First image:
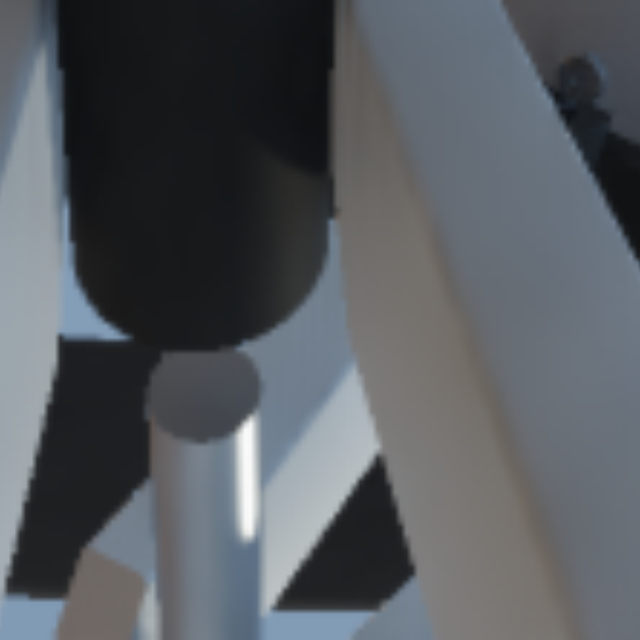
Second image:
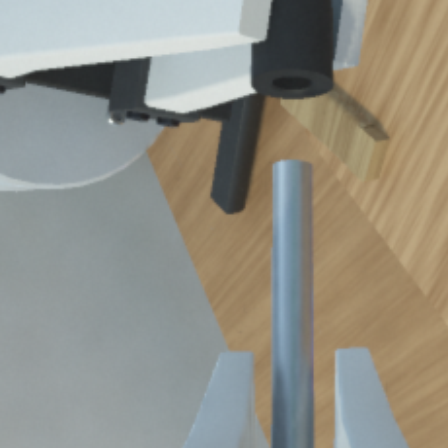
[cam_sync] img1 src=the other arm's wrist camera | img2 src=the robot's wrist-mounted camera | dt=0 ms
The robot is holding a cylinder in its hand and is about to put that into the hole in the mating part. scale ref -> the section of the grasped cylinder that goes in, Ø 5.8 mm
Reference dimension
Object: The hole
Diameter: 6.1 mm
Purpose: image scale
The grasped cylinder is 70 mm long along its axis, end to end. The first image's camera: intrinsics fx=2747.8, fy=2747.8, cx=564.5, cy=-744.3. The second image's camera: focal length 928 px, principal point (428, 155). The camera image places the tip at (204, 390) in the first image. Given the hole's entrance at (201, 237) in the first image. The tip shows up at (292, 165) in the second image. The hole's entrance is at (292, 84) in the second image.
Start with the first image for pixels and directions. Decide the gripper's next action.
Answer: It's lined up and straight, so guide it straight in.

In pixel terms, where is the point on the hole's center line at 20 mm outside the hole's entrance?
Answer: (206, 470)

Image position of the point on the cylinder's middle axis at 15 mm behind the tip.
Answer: (208, 550)

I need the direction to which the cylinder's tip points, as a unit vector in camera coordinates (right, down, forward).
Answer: [0.06, -0.82, -0.57]

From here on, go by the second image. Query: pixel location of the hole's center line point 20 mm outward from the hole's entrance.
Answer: (292, 213)

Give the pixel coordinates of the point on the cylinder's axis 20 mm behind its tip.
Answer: (292, 301)

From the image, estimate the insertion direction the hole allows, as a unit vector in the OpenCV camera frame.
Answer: [-0.04, -0.96, 0.29]

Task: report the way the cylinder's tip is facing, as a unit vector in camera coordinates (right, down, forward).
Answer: [-0.04, -0.96, 0.29]

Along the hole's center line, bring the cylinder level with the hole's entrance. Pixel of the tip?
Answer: (292, 84)

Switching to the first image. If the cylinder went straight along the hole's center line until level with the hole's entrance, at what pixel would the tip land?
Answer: (200, 237)

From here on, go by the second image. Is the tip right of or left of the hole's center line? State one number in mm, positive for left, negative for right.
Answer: 0
